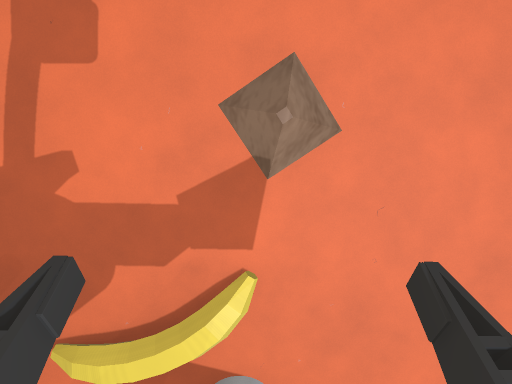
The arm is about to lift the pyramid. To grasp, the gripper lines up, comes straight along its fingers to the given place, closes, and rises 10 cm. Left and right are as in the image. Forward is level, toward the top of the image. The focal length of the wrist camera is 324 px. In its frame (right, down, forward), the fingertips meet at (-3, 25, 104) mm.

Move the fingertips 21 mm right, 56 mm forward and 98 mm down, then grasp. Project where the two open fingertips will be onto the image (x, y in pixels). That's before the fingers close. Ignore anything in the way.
(193, 110) and (372, 115)

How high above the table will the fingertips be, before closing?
12 mm

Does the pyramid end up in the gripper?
No.

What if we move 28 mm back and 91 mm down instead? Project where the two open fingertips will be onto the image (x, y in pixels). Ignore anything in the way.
(161, 251) and (335, 254)

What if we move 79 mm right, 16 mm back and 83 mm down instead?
(293, 235) and (473, 239)

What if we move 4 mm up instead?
(73, 274) and (418, 279)

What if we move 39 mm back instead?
(91, 376) and (402, 379)
